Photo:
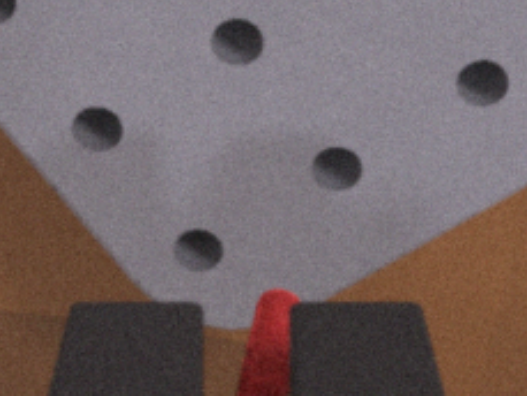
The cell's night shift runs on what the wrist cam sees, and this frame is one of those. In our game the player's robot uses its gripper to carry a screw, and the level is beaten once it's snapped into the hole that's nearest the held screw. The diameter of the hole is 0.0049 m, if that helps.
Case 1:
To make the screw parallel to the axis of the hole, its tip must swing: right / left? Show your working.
Tip at (280, 307)
10 mm back along its center line: (262, 392)
If it were straight, that would be at (278, 390)
The difference has a component of 16.4 px left
At about 13.11 px/mm, that's 16.4 / 13.11 = 1.3 mm
Its rear end leans asin(1.3 / 10) = 7° that way, so its tip points right
So: Left
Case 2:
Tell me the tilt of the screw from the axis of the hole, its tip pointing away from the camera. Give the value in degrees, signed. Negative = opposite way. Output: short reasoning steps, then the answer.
Tip at (280, 307)
10 mm back along its center line: (262, 392)
If it were straight, that would be at (278, 390)
The difference has a component of 3.3 px away from the camera
At about 10.72 px/mm, that's 3.3 / 10.72 = 0.3 mm
Its rear end leans asin(0.3 / 10) = 2° that way, so its tip points towards the camera
So: -2
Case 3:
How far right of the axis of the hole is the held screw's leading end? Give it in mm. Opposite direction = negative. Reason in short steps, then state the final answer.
Tip at (280, 307), hole at (336, 169)
Gap along the axis ≈ 20.3 mm
Pushed straight in, it lands at (283, 172)
Its miss has a component of 53.7 px left
Scale that way ≈ 10.5 px/mm
Offset = 53.7 / 10.5 = 5.1 mm
So: -5.1
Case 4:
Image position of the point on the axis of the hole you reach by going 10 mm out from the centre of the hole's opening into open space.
(339, 230)
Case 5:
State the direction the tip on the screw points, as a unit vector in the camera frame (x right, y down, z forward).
[0.16, -0.37, 0.92]
